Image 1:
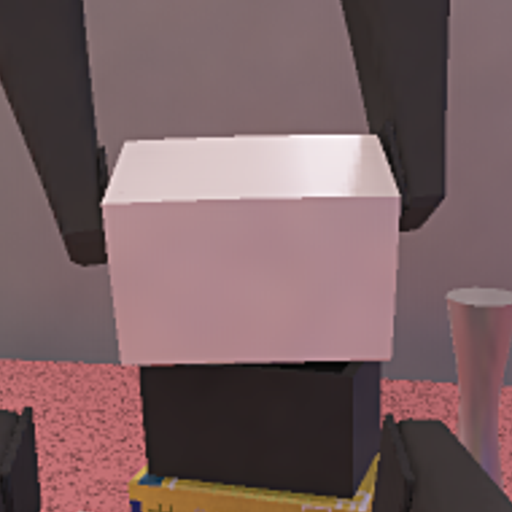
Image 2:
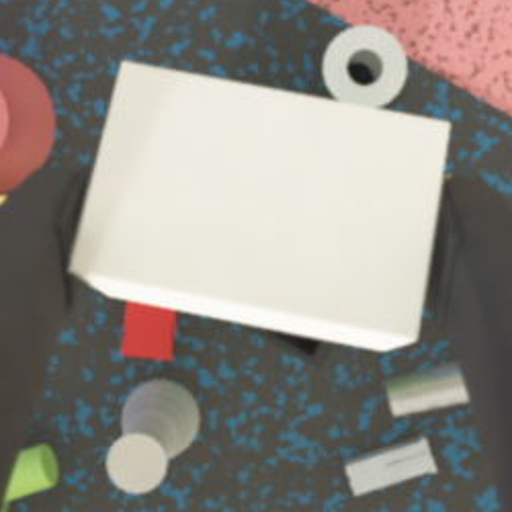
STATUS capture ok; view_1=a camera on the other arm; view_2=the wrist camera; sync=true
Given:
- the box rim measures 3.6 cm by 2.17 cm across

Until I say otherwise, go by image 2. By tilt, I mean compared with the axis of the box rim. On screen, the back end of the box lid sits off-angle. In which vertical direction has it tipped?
Up
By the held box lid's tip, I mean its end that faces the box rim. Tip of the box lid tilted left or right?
Left
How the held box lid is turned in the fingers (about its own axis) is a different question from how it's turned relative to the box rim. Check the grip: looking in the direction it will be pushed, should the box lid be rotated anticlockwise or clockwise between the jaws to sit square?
It should be rotated anticlockwise between the jaws.
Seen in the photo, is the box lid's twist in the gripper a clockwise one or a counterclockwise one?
It's a clockwise twist.
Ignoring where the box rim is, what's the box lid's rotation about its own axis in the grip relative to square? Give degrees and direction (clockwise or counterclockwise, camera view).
10° clockwise
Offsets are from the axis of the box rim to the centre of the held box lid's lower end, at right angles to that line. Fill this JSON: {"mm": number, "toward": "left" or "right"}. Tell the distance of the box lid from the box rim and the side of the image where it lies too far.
{"mm": 1.6, "toward": "right"}
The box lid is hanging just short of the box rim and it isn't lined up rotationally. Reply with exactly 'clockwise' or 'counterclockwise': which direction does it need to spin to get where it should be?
clockwise
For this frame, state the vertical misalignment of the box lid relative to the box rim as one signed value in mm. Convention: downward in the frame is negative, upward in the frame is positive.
+3.4 mm
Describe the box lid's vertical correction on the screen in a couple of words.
Move it down
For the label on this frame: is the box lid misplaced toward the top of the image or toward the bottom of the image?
Top
